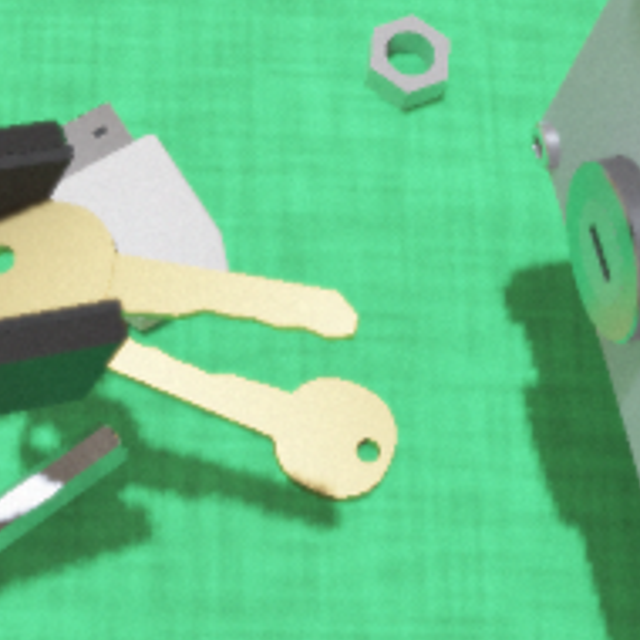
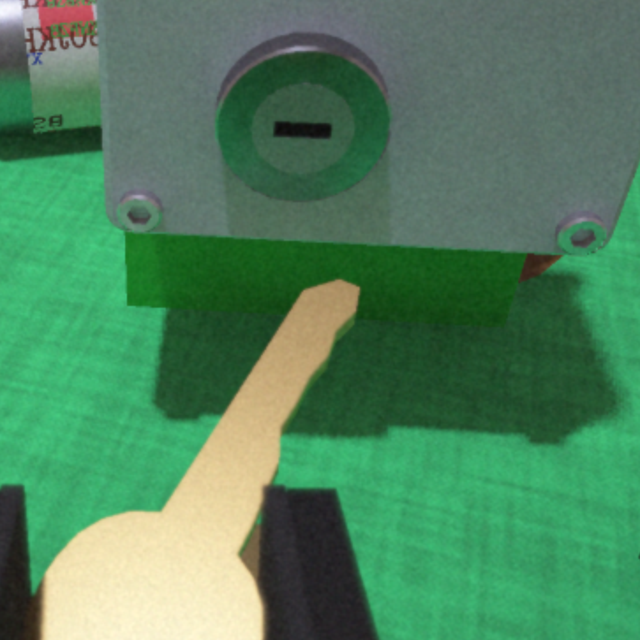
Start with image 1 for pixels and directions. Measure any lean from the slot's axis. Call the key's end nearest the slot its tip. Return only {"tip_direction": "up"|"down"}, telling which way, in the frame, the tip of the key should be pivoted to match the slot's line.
{"tip_direction": "up"}

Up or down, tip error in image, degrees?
Down 21°

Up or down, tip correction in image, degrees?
Up 21°

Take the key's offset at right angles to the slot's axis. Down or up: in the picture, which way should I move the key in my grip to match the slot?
up

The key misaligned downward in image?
Yes

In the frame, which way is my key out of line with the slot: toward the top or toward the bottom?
bottom

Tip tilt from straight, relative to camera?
21° toward the camera.

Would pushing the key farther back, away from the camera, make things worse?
No

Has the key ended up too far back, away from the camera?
No

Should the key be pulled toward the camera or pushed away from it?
pushed
